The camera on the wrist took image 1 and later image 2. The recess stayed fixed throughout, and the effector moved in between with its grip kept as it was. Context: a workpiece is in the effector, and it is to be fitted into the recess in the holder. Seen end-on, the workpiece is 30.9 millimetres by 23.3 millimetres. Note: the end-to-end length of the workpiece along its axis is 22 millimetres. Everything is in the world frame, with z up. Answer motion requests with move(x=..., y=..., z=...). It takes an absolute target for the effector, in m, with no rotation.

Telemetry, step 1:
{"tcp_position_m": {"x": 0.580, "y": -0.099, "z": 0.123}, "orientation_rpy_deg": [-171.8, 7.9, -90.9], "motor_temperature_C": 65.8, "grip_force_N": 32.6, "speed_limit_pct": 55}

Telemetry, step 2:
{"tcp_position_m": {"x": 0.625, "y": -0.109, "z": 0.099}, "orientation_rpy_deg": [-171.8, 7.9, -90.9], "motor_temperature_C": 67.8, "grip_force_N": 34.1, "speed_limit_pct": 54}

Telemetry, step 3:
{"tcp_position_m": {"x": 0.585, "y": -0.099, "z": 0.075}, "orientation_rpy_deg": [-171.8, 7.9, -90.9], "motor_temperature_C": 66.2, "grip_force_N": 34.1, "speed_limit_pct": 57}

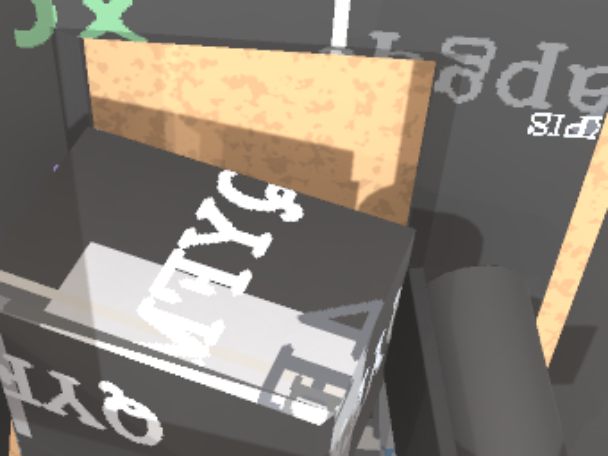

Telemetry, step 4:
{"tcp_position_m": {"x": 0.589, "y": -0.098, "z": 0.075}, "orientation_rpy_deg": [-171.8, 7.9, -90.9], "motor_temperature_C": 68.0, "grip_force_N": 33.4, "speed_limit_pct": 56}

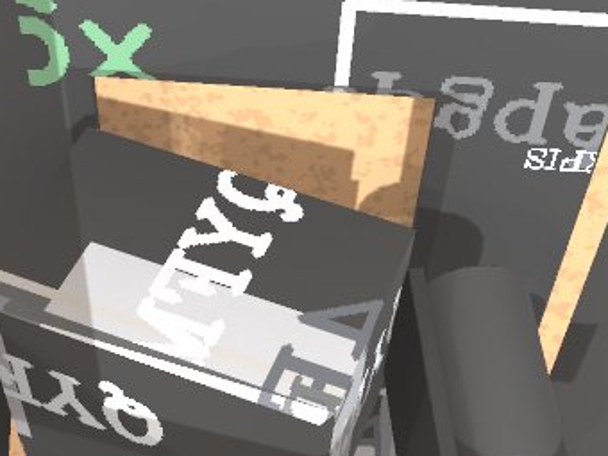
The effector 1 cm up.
move(x=0.589, y=-0.098, z=0.085)

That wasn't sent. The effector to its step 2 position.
move(x=0.625, y=-0.109, z=0.099)

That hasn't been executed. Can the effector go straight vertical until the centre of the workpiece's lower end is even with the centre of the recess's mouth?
move(x=0.589, y=-0.098, z=0.069)
